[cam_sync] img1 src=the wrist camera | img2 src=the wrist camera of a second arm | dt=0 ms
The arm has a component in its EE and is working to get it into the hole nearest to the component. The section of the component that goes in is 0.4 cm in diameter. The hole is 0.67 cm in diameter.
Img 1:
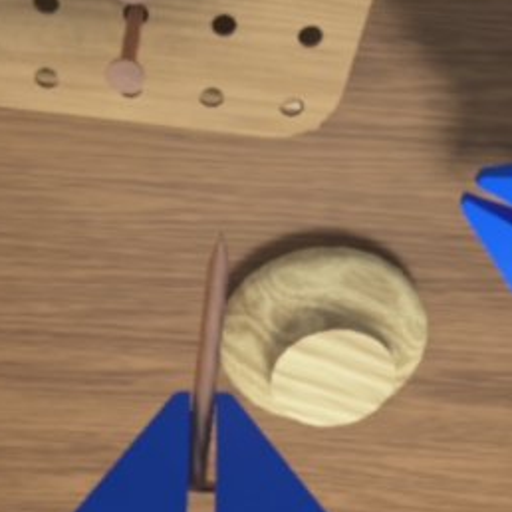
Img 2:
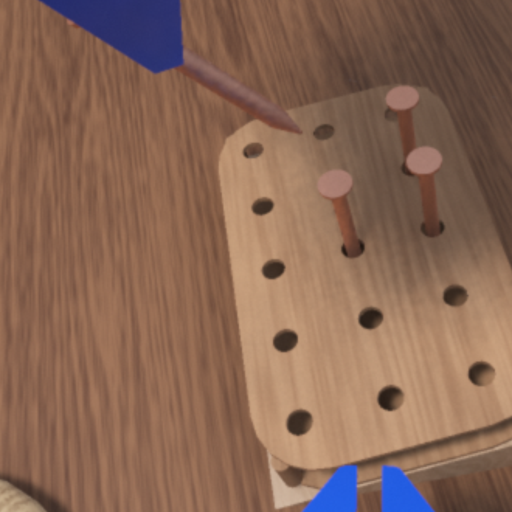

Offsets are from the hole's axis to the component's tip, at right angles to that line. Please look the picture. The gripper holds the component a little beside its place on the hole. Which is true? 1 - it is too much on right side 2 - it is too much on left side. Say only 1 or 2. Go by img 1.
2
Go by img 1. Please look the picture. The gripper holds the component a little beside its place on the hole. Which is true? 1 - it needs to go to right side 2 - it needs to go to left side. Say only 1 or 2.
1
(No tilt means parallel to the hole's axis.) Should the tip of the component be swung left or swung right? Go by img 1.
It should be swung left.
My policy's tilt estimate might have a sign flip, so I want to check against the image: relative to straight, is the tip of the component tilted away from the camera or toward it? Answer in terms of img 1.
The tip is tilted toward the camera.
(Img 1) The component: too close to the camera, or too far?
Too far
